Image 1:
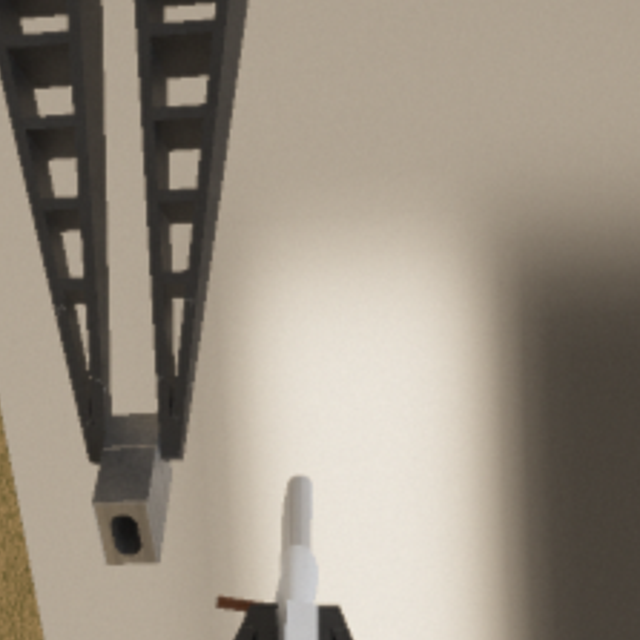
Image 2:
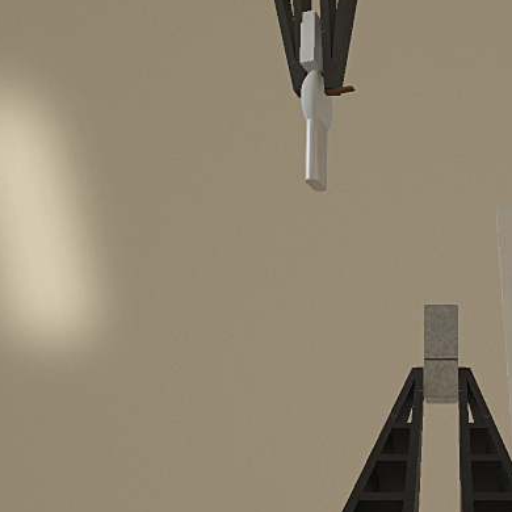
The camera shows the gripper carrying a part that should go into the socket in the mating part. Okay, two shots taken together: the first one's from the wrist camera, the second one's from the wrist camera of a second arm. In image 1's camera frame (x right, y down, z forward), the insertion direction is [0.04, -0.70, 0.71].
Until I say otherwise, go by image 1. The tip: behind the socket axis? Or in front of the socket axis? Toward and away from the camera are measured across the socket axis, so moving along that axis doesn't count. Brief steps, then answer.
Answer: Image 1: tip at [297, 495], socket at [126, 535]
Image 2: tip at [315, 185], socket at [441, 310]
Let g be the gap along the axis, d the offset away from image 1's camera, and s the offset to the right in image 1
s ≈ 24.1 mm
In image 1 it looks -9.3 mm out along the axis: 0.65 g + 0.76 d - 0.06 s = -9.3
In image 2 it looks 29.9 mm out along the axis: 0.96 g - 0.27 d - 0.06 s = 29.9
Solving: g = 24.0 mm, d = -30.8 mm
=> In front

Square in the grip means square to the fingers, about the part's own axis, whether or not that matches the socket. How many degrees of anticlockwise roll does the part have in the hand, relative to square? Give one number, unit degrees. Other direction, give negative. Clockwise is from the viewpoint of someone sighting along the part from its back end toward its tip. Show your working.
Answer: Across its tip, its midline runs from [284, 493] to [309, 497]
Square in the fingers, that would run from [284, 495] to [309, 495]
So it's rolled about 10° clockwise
=> -10

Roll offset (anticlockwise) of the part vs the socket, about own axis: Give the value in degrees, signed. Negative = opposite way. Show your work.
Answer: Across its tip, its midline runs from [284, 493] to [309, 497]
Matched to the socket, that would run from [284, 496] to [309, 494]
So it's rolled about 14° clockwise
=> -14

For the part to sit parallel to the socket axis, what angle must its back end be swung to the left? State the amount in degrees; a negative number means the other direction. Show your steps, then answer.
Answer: Tip at [297, 495]
20 mm back along its center line: [294, 593]
If it were straight, that would be at [293, 595]
The difference has a component of 1.0 px to the right
At about 8.06 px/mm, that's 1.0 / 8.06 = 0.1 mm
Its back end leans asin(0.1 / 20) = 0° that way
=> 0

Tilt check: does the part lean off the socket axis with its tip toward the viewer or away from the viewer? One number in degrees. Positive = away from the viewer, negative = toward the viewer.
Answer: 1
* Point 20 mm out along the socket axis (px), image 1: [111, 620]
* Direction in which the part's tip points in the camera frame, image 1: [0.03, -0.68, 0.73]
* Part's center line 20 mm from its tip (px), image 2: [317, 108]
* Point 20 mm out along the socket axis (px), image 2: [441, 241]
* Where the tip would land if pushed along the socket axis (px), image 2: [312, 281]
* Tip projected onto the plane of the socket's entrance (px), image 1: [301, 393]
